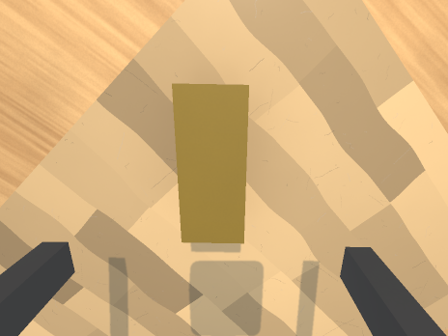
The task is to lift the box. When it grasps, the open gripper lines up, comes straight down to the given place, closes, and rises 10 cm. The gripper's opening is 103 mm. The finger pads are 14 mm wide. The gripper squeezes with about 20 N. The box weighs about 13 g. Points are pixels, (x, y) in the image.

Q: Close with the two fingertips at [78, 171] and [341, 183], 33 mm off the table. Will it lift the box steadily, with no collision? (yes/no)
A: no
